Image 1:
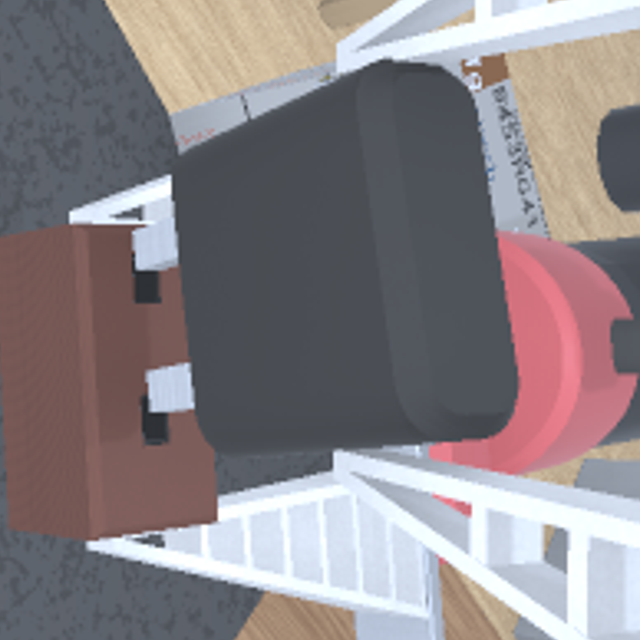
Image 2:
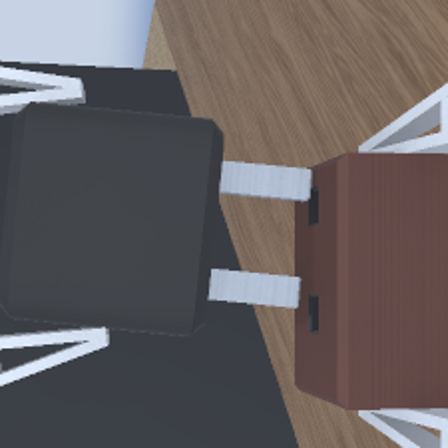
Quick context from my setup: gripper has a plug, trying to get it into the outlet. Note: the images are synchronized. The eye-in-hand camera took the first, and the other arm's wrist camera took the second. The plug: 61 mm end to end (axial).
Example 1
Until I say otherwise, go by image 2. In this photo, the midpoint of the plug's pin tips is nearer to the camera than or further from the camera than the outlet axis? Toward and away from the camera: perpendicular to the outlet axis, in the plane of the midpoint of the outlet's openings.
further
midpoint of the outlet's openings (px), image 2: x=313, y=260
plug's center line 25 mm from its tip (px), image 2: x=182, y=227

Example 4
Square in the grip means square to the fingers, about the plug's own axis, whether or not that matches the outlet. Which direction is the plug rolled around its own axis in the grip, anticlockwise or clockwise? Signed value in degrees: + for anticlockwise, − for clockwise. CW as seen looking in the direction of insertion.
0
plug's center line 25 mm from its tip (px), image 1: x=252, y=293

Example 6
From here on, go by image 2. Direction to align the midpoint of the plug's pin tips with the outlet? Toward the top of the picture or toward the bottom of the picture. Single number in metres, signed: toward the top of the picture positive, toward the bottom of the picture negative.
-0.0042

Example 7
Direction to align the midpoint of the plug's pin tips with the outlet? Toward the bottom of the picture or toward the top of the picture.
down

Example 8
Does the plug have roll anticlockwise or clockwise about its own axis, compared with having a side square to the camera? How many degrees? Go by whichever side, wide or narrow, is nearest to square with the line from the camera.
3 deg anticlockwise
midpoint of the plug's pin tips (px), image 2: x=304, y=239
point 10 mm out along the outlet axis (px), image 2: x=266, y=259
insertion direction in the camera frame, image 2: [0.99, 0.00, 0.11]
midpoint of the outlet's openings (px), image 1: x=150, y=348
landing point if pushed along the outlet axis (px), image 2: x=311, y=239
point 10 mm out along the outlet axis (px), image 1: x=196, y=346

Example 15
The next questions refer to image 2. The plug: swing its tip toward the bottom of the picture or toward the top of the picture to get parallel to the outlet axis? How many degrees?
5 deg up

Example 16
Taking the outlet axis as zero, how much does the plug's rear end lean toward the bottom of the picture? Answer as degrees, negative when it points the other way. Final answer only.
-5
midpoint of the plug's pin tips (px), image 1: x=150, y=321
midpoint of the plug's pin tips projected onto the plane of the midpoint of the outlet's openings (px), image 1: x=143, y=321

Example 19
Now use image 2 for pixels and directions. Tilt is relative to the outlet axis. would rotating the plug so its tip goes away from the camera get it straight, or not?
yes

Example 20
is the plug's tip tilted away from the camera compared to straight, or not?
no

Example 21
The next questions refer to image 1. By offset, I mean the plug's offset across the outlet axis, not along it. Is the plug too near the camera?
Yes

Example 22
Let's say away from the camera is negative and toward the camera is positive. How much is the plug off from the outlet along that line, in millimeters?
+1.1 mm

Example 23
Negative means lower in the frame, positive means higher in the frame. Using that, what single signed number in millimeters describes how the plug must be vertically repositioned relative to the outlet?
-4.3 mm

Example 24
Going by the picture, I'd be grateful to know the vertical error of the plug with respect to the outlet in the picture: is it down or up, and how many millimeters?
Up, 4.3 mm
